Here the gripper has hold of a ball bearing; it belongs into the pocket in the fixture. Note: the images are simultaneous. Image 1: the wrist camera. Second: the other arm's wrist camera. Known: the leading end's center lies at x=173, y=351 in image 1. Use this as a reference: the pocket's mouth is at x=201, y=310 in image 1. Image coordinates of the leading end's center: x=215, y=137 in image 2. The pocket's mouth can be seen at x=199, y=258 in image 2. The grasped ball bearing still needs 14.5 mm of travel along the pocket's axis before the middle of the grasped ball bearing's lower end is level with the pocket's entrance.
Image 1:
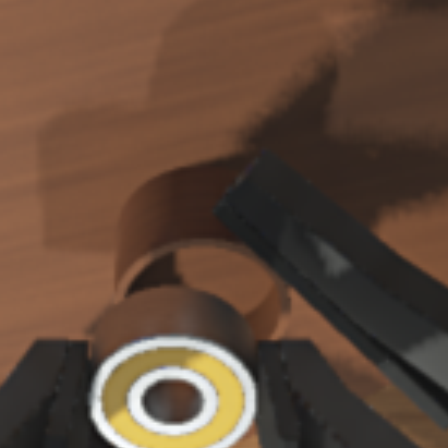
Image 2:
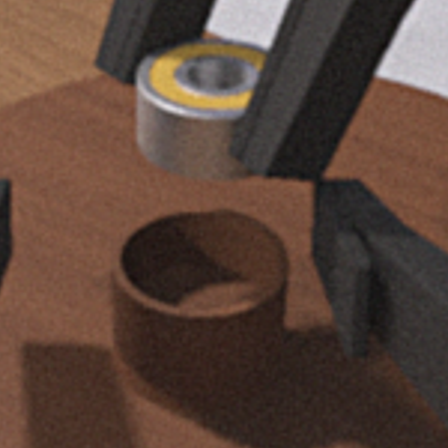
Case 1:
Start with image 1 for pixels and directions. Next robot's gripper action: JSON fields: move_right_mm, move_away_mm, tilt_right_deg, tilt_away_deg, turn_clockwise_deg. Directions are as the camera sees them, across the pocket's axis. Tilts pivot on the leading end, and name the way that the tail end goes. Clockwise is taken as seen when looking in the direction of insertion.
{"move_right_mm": 3.6, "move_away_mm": 5.5, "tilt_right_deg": 1, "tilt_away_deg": 1, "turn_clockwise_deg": 0}
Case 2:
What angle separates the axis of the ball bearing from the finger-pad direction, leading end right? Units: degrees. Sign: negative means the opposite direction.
1
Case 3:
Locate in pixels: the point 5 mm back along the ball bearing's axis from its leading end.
x=173, y=378
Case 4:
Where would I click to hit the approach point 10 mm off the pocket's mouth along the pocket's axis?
x=202, y=360
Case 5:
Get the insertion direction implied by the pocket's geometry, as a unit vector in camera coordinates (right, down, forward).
[0.00, -0.65, 0.76]
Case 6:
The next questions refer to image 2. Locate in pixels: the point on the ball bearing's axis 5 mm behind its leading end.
x=216, y=103
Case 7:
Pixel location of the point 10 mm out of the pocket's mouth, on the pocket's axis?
x=200, y=195
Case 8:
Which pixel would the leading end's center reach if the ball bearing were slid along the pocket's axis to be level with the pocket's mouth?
x=213, y=229
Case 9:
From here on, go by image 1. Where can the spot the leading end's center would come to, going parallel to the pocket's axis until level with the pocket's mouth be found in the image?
x=173, y=277
